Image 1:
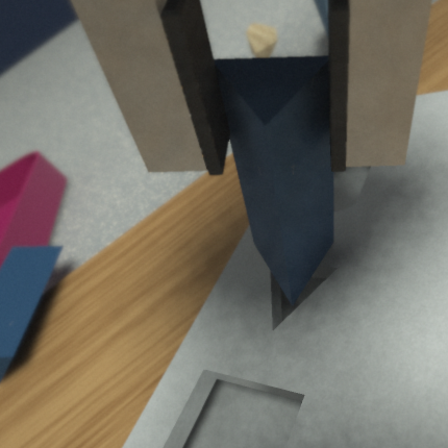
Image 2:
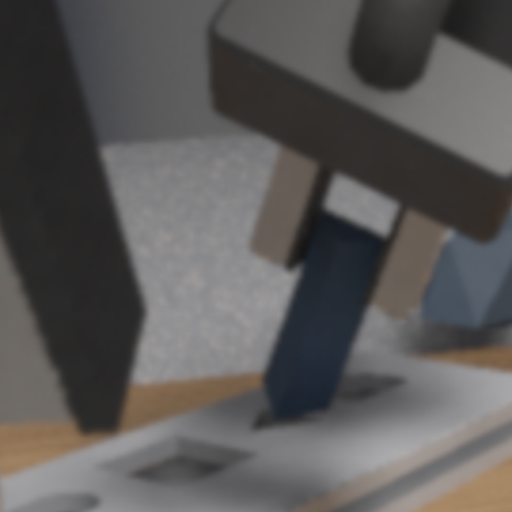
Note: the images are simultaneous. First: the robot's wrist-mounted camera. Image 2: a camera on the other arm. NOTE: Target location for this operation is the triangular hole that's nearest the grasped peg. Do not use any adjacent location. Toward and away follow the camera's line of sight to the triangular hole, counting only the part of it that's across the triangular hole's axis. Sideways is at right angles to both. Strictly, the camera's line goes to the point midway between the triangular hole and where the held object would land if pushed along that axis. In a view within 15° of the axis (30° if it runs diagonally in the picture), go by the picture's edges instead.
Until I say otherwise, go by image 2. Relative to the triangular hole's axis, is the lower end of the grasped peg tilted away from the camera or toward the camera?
away
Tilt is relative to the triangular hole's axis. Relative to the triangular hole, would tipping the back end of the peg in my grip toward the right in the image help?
No
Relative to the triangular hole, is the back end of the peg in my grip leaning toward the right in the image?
Yes
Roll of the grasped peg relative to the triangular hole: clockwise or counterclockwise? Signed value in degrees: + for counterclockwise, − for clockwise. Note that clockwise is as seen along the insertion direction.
22
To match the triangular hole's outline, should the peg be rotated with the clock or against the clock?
with
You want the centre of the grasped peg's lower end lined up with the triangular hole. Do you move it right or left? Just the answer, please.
left
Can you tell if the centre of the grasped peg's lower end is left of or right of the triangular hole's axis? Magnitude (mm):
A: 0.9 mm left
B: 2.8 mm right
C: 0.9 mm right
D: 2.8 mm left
B
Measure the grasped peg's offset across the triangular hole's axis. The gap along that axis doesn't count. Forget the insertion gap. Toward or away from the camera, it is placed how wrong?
Too far away from the camera
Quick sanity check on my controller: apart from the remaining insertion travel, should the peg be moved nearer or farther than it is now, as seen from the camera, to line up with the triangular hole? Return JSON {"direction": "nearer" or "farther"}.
{"direction": "nearer"}
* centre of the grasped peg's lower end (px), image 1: (293, 262)
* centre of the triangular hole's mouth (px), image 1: (293, 285)
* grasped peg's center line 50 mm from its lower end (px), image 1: (271, 88)
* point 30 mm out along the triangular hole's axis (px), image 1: (223, 202)
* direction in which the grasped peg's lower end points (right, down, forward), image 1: [0.02, 0.65, 0.76]
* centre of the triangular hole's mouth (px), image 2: (278, 420)
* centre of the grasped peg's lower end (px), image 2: (288, 403)
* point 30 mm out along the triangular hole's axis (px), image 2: (271, 307)
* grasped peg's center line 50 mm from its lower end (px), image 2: (349, 236)
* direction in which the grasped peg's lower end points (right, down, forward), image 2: [-0.38, 0.79, 0.49]
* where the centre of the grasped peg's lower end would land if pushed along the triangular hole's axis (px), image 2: (289, 415)
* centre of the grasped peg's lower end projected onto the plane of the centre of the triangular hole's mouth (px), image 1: (299, 270)
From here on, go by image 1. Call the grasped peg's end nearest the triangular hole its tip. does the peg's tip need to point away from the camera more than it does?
no
